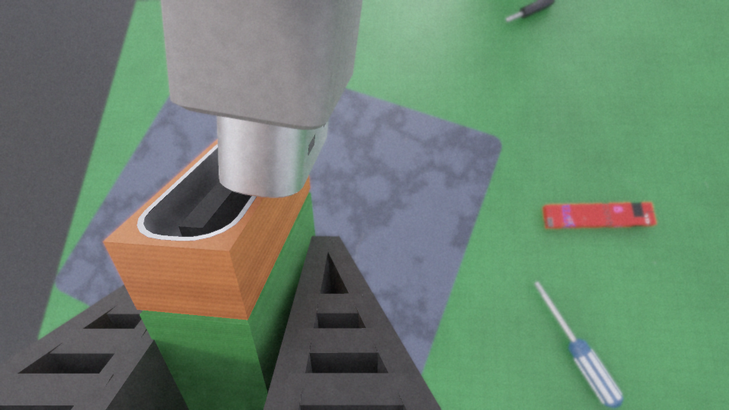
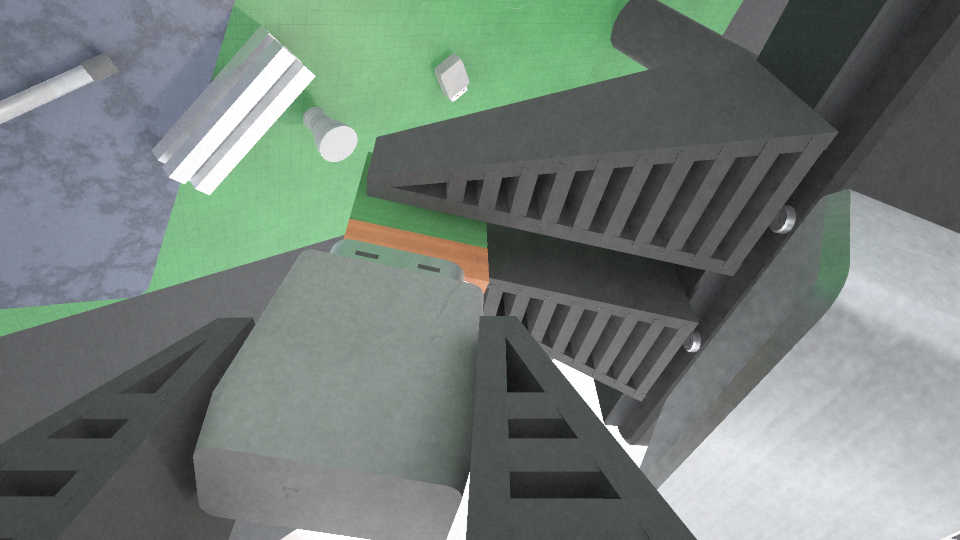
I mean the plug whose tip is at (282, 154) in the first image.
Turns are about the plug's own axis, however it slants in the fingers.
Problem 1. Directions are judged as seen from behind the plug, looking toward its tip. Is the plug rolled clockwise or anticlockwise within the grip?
Clockwise
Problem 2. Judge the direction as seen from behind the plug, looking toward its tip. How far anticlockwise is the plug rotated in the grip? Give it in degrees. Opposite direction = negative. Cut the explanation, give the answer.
-15
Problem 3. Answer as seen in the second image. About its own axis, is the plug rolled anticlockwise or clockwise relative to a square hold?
Clockwise
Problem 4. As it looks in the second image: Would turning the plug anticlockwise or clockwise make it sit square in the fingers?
Anticlockwise
